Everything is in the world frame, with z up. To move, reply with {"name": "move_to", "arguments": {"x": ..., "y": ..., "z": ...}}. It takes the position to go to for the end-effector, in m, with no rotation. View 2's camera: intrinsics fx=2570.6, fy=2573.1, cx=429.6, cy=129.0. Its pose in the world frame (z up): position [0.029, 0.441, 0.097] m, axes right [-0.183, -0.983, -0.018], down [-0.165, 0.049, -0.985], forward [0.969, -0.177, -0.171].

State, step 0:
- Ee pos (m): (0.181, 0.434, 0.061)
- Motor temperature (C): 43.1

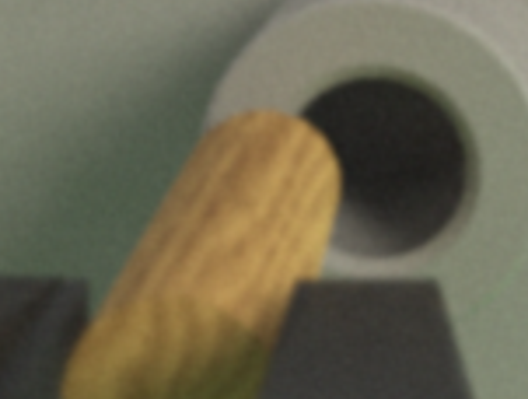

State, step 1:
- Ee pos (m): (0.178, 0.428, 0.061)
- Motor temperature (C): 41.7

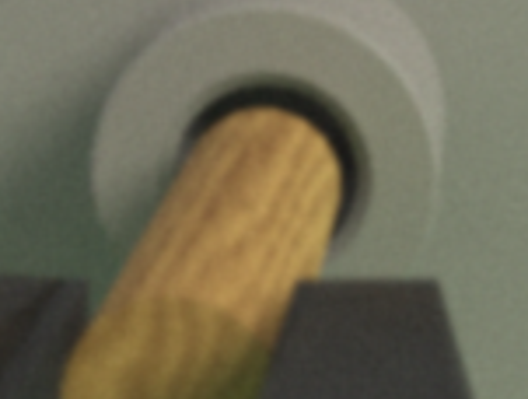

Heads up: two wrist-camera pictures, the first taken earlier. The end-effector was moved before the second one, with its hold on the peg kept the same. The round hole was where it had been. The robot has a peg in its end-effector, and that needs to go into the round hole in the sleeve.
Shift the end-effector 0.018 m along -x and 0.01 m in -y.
{"name": "move_to", "arguments": {"x": 0.160, "y": 0.418, "z": 0.061}}
